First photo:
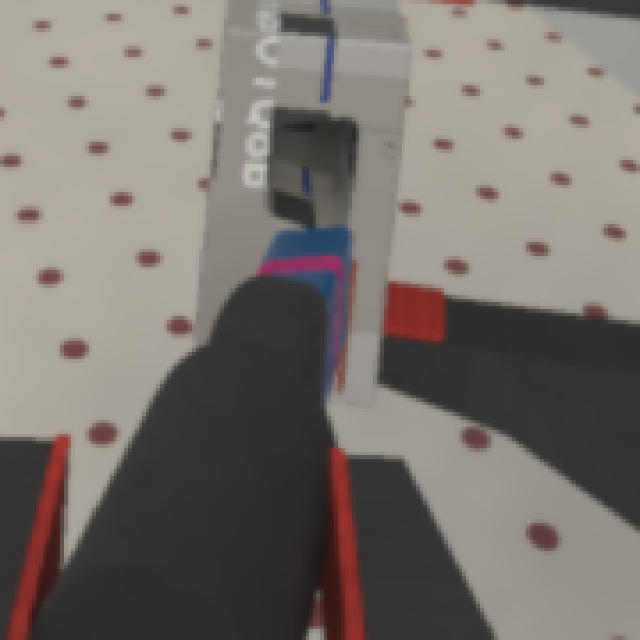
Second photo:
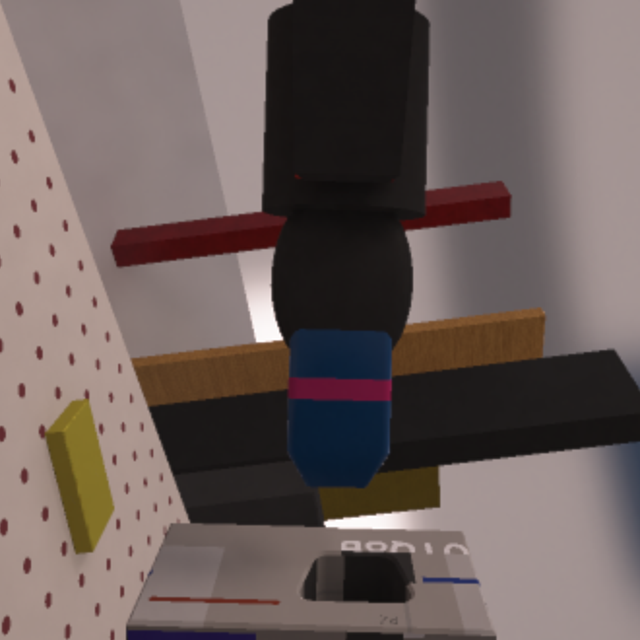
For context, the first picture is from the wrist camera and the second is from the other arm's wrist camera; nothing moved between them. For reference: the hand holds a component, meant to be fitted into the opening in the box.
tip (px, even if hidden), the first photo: (317, 260)
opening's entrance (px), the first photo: (312, 176)
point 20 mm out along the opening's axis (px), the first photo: (323, 285)
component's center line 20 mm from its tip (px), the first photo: (268, 390)
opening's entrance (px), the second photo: (354, 575)
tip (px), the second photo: (336, 482)
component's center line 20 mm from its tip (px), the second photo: (341, 297)
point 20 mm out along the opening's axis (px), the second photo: (361, 406)
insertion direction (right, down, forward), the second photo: [-0.03, 0.98, 0.20]
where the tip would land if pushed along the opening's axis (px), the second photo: (333, 575)
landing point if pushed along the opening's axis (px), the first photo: (311, 200)

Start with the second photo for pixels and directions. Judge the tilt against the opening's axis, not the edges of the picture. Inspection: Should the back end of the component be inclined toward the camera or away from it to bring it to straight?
The back end should be inclined 13° toward the camera.

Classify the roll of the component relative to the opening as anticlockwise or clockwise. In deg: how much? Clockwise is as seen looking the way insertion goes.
2° anticlockwise

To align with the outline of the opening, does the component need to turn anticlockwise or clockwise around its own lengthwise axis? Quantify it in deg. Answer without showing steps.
2° clockwise
